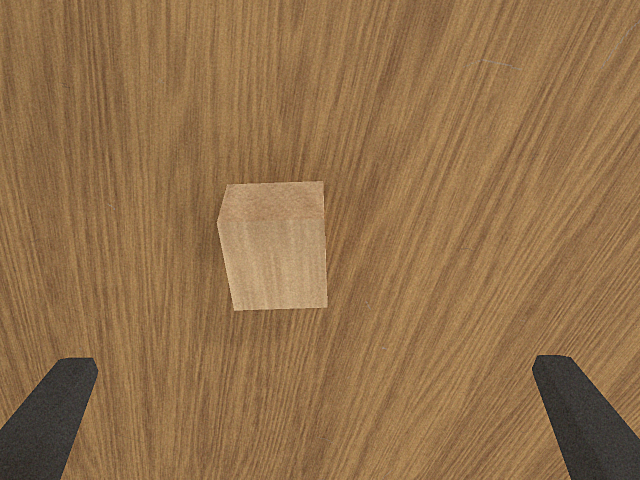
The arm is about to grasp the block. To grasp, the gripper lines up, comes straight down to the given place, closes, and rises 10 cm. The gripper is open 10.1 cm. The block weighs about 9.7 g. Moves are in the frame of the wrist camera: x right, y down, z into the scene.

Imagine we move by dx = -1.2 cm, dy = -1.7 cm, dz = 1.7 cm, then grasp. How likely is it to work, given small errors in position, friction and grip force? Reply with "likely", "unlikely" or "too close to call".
unlikely

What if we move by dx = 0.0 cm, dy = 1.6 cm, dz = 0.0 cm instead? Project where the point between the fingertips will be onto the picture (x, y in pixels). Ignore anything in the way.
(315, 431)

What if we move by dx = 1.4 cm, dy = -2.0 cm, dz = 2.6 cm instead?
(366, 270)

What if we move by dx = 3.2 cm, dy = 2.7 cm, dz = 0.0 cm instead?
(456, 478)

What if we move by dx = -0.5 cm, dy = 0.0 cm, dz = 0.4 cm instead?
(296, 359)
